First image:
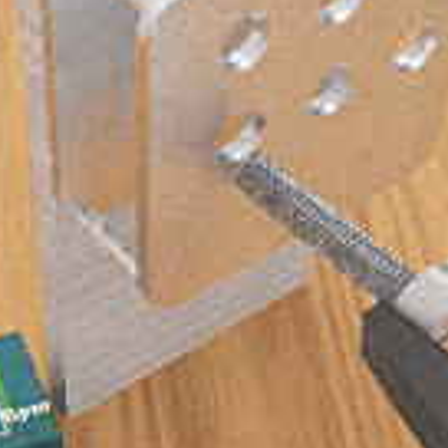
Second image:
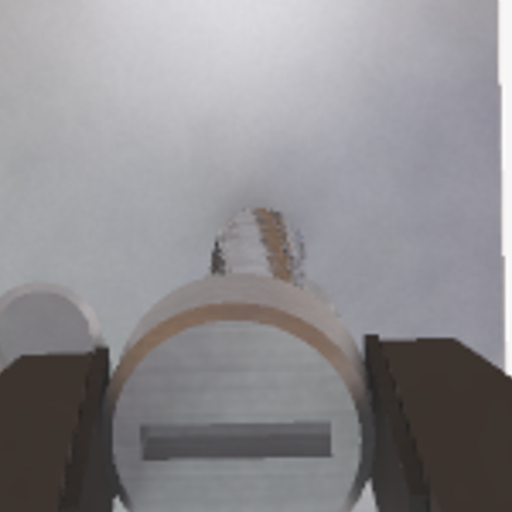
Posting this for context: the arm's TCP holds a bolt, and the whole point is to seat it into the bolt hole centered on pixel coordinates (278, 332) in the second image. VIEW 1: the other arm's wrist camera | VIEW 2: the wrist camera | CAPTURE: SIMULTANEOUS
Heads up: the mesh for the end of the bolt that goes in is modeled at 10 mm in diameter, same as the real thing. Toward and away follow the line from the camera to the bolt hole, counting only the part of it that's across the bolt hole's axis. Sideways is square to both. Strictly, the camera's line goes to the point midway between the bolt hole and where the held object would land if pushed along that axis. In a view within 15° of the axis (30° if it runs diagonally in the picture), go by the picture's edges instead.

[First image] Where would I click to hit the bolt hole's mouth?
(240,137)
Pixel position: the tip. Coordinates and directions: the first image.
(247,169)
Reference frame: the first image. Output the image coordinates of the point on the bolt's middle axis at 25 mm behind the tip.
(327,232)
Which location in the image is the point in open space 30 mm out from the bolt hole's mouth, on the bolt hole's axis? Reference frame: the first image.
(332,216)
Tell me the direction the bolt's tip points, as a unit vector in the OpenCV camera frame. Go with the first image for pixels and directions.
[-0.61, -0.54, 0.58]
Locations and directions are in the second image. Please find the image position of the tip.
(259,250)
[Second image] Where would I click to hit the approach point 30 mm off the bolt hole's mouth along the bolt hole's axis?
(292,422)
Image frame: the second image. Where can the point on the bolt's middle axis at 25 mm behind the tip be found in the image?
(252,309)
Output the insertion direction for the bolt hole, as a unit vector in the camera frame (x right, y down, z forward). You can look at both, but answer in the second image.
[0.04, -0.15, 0.99]
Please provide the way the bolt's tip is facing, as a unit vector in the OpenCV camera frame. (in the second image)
[0.10, -0.15, 0.98]
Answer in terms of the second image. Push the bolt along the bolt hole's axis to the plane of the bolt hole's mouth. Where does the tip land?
(259,248)
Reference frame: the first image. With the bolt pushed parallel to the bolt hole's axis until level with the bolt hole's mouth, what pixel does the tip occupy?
(243,166)
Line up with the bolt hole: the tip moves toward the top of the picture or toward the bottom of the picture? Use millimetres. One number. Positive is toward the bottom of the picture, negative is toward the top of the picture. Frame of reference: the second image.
9.6
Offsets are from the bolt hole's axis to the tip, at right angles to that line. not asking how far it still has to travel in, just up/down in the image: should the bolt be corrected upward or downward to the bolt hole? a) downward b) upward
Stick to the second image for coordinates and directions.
a
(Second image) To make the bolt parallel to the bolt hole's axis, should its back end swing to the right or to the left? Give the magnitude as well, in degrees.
right, 3.3°
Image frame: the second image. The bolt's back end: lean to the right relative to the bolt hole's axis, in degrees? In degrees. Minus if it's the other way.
-3.3
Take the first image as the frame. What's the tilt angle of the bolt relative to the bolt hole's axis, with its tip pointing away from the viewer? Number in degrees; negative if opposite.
-1.9
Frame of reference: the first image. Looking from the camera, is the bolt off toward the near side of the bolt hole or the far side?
Far side
